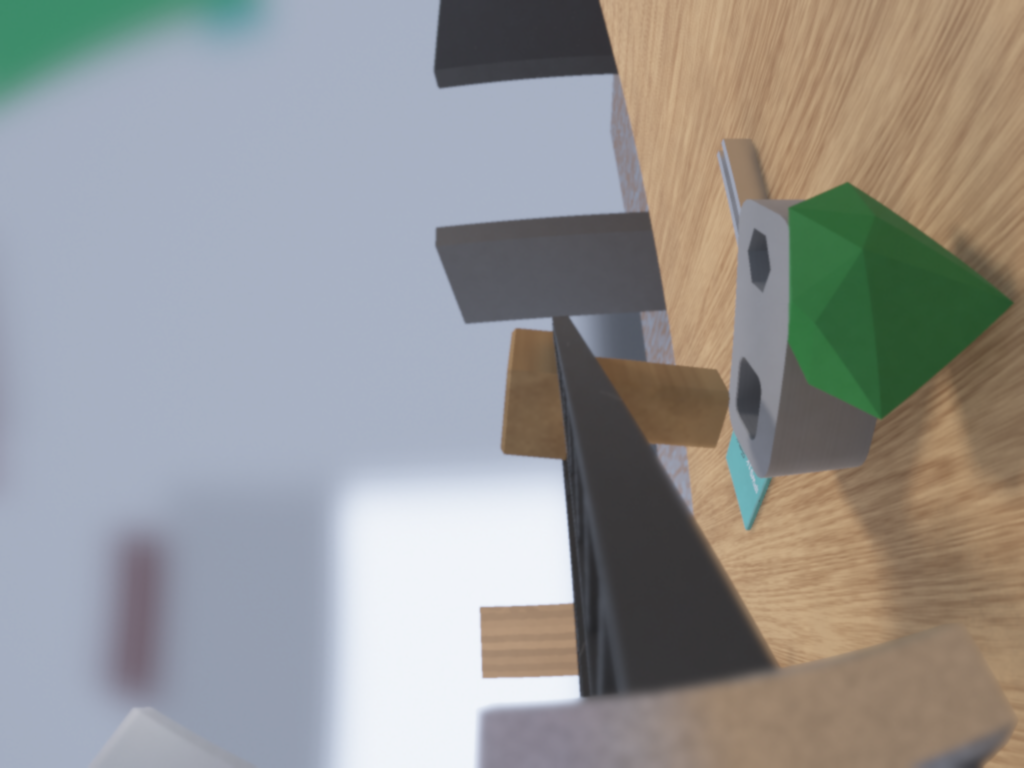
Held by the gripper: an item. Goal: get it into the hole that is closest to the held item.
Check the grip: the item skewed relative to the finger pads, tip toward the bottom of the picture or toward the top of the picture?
Down
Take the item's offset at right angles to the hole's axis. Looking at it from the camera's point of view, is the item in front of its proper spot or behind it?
front
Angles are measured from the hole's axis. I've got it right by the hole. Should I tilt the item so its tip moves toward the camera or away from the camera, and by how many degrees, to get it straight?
Tip toward the camera, 4.6°
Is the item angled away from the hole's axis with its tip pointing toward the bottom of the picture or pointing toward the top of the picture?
Down
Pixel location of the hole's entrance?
(747, 397)
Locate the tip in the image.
(714, 408)
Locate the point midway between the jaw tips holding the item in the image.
(564, 382)
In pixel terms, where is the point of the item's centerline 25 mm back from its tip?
(622, 399)
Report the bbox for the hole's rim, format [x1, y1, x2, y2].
[734, 352, 762, 444]
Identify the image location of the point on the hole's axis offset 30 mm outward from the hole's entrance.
(640, 405)
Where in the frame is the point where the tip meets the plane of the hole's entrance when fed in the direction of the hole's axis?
(752, 405)
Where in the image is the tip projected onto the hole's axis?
(710, 400)
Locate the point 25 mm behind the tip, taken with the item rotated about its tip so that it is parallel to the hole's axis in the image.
(621, 415)
